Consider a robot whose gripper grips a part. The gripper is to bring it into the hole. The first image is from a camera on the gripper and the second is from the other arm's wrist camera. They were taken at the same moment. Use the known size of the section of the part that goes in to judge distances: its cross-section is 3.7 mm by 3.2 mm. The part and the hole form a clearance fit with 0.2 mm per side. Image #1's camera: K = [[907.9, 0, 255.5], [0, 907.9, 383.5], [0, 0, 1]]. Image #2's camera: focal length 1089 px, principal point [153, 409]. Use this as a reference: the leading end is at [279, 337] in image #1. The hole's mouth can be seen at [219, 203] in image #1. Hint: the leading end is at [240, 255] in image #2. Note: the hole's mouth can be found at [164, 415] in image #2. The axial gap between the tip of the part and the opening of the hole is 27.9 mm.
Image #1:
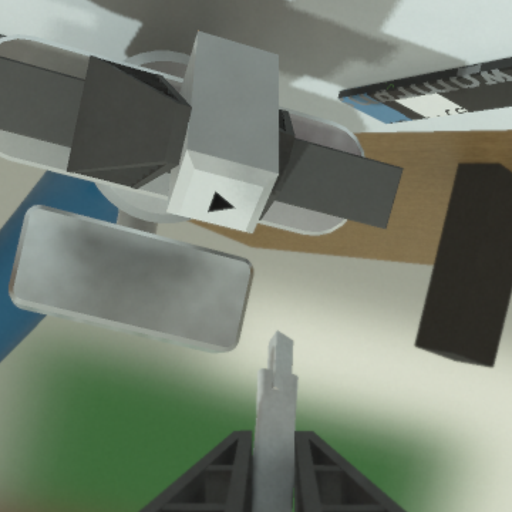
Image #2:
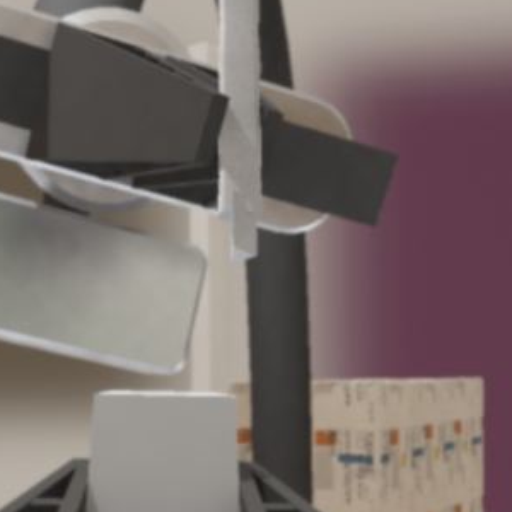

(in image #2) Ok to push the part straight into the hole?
Not yet. Tilt the part's back end 8.4° away from the camera, pivoting on its leading end. Shift the part 9 mm left and 3 mm towards the camera. Then push it straight in.
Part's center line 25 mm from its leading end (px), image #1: [272, 498]
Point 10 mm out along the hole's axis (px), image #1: [216, 247]
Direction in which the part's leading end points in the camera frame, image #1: [0.05, -0.87, 0.48]
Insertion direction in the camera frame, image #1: [0.02, -0.80, 0.60]
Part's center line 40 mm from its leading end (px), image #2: [239, 33]
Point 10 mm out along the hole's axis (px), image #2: [165, 346]
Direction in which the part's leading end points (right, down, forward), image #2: [-0.03, 0.88, -0.47]
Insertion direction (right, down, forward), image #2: [-0.02, 0.80, -0.60]
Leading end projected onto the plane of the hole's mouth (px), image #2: [246, 430]
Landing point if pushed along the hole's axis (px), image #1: [279, 206]
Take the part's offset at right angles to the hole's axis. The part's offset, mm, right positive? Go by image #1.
10 mm
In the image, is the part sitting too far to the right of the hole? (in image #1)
Yes
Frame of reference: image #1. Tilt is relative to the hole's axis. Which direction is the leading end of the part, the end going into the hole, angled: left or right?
right
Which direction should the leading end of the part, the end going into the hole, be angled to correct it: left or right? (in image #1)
left
